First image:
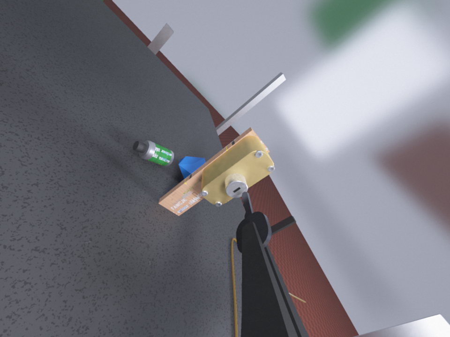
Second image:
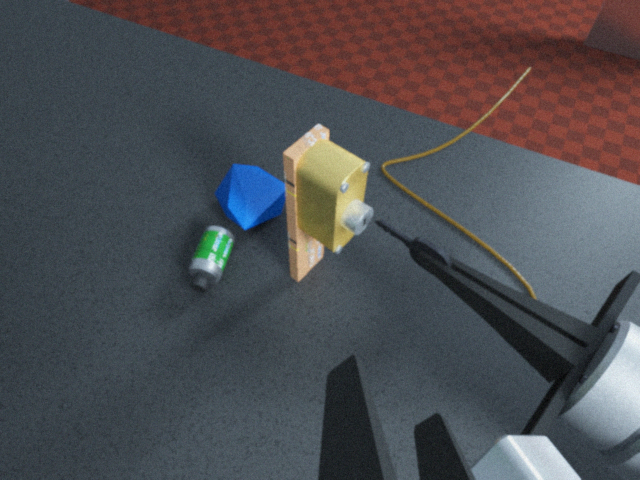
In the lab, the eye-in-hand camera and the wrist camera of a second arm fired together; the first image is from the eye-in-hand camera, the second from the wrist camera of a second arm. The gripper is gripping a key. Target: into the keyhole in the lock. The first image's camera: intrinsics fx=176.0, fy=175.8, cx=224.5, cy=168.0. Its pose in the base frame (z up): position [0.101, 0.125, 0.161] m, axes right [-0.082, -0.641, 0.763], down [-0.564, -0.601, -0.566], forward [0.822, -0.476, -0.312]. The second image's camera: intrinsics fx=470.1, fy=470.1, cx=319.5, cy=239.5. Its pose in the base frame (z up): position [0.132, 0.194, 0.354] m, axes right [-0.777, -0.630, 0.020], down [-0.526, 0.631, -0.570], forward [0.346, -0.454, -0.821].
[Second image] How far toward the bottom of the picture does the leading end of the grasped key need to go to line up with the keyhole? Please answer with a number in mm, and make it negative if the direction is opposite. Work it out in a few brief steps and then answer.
Tip at (375, 220), keyhole at (364, 222)
Gap along the axis ≈ 6.8 mm
Pushed straight in, it lands at (367, 214)
Its miss has a component of 7.5 px toward the top of the picture
Scale that way ≈ 1.53 px/mm
Offset = 7.5 / 1.53 = 4.9 mm
Answer: 4.9
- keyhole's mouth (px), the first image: (236, 189)
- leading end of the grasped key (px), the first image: (244, 192)
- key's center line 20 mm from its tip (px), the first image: (247, 209)
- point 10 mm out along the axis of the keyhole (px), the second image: (376, 229)
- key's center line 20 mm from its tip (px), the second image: (400, 237)
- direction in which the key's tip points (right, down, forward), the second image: [-0.75, -0.56, 0.36]
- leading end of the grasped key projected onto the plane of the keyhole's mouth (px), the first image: (242, 188)
